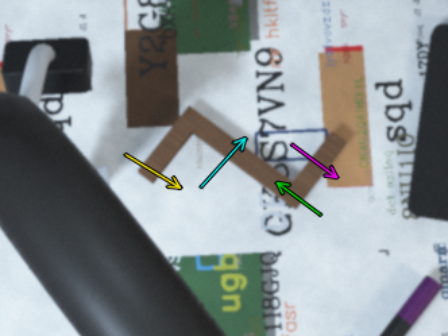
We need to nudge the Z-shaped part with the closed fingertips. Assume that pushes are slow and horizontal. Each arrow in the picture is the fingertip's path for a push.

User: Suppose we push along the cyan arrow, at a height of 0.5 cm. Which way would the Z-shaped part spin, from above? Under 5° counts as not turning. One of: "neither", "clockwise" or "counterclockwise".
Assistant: clockwise
